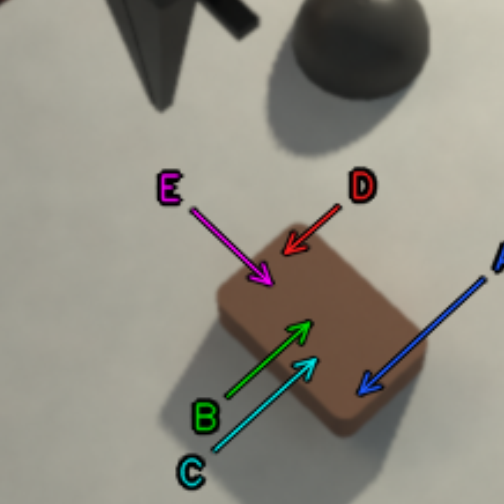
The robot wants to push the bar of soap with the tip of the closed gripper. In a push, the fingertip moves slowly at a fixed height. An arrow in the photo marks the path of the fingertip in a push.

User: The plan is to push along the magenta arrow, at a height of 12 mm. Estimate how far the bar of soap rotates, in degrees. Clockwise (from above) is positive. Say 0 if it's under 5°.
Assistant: 0
